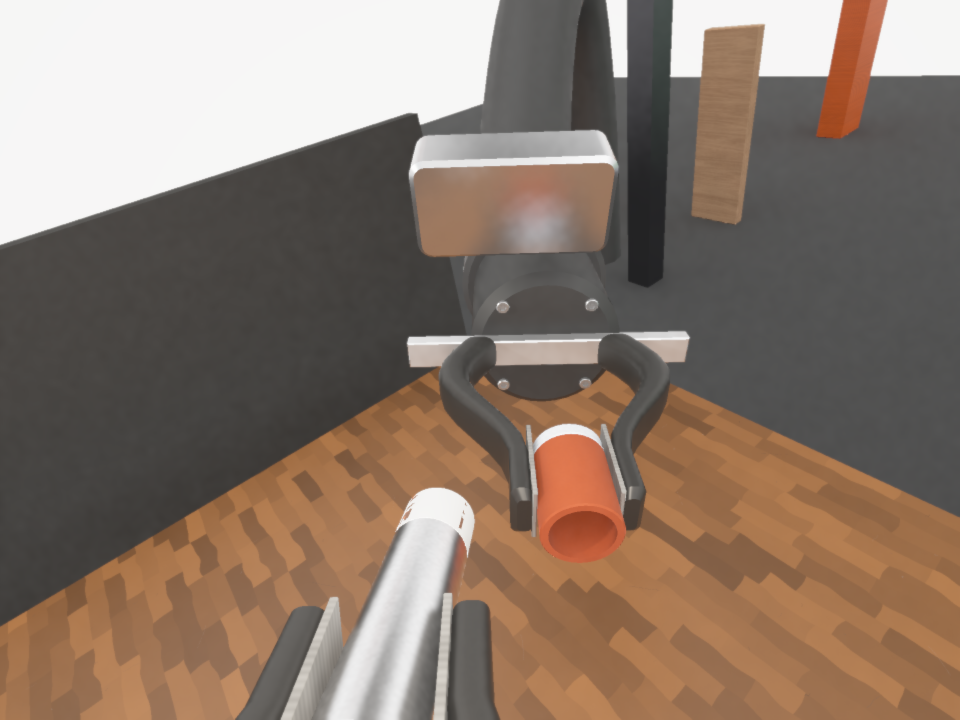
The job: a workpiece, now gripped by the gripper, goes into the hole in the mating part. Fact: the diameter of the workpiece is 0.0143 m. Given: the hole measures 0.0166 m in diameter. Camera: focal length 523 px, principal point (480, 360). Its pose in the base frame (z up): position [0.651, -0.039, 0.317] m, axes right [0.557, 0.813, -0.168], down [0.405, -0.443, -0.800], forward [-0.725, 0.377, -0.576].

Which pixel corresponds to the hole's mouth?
(582, 535)

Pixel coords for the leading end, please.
(440, 517)

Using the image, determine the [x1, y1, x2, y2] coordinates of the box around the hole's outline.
[548, 511, 617, 558]

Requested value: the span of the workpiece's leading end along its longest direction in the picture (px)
70 px

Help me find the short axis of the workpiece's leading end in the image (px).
59 px

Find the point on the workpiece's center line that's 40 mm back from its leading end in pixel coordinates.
(382, 691)

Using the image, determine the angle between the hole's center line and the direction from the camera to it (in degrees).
49.8 degrees

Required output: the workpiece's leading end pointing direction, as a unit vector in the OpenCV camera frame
[0.12, -0.29, 0.95]

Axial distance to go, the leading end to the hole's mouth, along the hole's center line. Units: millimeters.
11.6 mm

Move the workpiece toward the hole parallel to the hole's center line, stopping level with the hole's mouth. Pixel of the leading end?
(444, 477)

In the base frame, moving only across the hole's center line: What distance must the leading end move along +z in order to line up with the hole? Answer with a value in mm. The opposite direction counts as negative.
-23.3

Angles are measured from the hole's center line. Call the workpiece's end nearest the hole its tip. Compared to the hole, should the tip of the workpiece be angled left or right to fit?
Left.

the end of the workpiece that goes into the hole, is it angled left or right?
right

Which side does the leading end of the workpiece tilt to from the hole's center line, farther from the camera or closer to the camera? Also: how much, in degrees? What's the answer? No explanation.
Farther, 13.9 degrees

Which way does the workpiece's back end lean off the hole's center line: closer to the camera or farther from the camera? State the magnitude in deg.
Closer, 13.9 degrees

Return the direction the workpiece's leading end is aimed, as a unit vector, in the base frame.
[-0.74, 0.58, -0.33]

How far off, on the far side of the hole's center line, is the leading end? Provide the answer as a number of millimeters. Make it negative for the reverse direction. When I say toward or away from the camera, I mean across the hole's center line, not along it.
-20.6

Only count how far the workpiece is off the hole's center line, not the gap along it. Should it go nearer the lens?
No

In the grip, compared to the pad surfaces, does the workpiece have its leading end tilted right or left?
Right

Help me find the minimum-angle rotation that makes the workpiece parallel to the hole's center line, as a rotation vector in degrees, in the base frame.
[8, 12, 4]

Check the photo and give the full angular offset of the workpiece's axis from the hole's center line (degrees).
14.8 degrees
